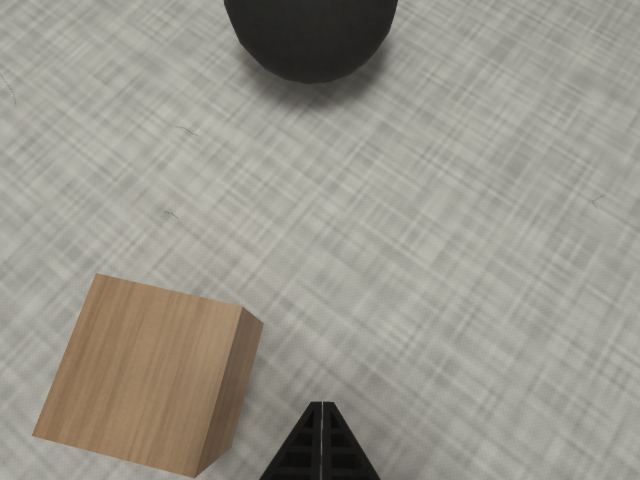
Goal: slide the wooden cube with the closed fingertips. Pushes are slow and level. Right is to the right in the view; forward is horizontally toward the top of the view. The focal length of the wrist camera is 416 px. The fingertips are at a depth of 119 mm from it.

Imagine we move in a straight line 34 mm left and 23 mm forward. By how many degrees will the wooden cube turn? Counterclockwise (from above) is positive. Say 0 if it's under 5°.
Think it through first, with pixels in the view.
The push goes from (322, 410) to (211, 328).
In the view, it goes mostly left.
The center of mass is at (170, 368). Projected to the push's height, it's at (148, 368).
The push's line passes above the center of mass.
Pushing left, above the center of mass, turns it counterclockwise.
Answer: 16
